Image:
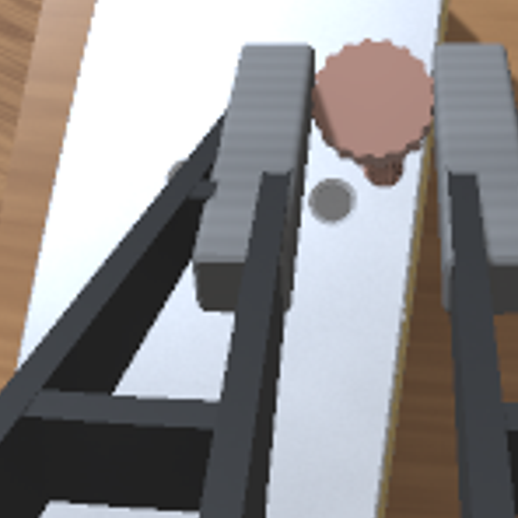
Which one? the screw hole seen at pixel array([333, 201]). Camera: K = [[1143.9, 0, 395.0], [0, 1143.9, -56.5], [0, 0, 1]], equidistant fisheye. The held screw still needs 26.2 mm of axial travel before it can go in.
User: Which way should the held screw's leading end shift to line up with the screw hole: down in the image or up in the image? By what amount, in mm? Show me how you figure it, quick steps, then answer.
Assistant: Leading end at (383, 168), screw hole at (333, 201)
Gap along the axis ≈ 26.2 mm
Pushed straight in, it lands at (385, 208)
Its miss has a component of 6.7 px down in the image
Scale that way ≈ 5.9 px/mm
Offset = 6.7 / 5.9 = 1.1 mm
So: 1.1 mm up
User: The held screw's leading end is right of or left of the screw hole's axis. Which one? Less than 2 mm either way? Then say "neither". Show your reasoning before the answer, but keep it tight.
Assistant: Leading end at (383, 168), screw hole at (333, 201)
Gap along the axis ≈ 26.2 mm
Pushed straight in, it lands at (385, 208)
Its miss has a component of 52.4 px right
Scale that way ≈ 6.1 px/mm
Offset = 52.4 / 6.1 = 8.6 mm
So: right
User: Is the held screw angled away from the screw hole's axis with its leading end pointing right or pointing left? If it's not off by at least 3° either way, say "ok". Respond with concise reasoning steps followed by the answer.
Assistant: Leading end at (383, 168)
30 mm back along its center line: (374, 106)
If it were straight, that would be at (381, 103)
The difference has a component of 6.8 px left
At about 8.53 px/mm, that's 6.8 / 8.53 = 0.8 mm
Its rear end leans asin(0.8 / 30) = 2° that way, so its leading end points right
So: ok
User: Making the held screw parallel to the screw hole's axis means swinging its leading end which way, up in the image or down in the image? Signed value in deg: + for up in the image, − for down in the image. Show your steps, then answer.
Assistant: Leading end at (383, 168)
30 mm back along its center line: (374, 106)
If it were straight, that would be at (381, 103)
The difference has a component of 3.7 px down in the image
At about 8.09 px/mm, that's 3.7 / 8.09 = 0.5 mm
Its rear end leans asin(0.5 / 30) = 1° that way, so its leading end points up in the image
So: -1
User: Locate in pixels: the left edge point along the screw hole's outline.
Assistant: (313, 201)
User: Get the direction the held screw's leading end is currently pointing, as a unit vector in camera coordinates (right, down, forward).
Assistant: [0.03, 0.42, 0.91]
